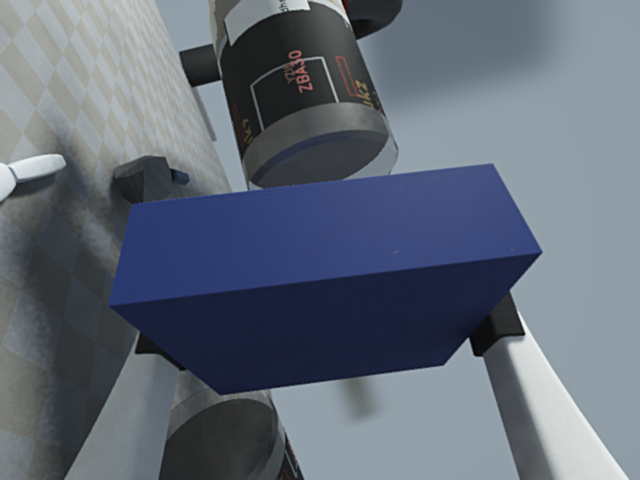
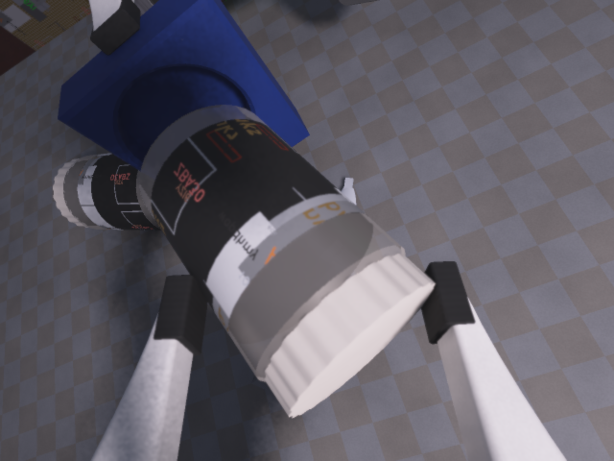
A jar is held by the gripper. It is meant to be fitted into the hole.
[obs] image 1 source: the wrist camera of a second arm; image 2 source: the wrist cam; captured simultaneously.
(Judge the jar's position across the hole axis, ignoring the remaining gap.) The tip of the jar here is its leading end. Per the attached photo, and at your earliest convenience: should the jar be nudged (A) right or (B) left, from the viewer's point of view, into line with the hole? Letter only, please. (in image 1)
B

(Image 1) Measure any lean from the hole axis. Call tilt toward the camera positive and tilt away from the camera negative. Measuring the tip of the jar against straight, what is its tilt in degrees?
-17.6°

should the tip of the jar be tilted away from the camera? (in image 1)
no

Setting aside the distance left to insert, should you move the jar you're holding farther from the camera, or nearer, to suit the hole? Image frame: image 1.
Farther

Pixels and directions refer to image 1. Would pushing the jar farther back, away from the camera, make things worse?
No

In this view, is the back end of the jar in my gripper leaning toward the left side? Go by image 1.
Yes

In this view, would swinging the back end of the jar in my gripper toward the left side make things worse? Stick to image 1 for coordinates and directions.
Yes
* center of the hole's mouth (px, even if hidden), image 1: (333, 268)
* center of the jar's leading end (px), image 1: (325, 182)
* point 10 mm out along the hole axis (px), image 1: (330, 245)
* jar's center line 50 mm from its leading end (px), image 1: (295, 84)
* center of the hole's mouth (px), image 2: (190, 130)
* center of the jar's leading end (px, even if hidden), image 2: (210, 169)
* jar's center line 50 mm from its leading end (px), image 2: (275, 244)
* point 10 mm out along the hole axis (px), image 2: (193, 143)
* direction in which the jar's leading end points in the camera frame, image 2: [-0.61, -0.64, 0.46]
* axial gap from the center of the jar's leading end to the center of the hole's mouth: 3.55 cm
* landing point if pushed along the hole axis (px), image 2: (198, 120)
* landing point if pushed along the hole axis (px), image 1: (338, 257)

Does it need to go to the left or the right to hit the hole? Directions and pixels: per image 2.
left

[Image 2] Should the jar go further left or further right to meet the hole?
left
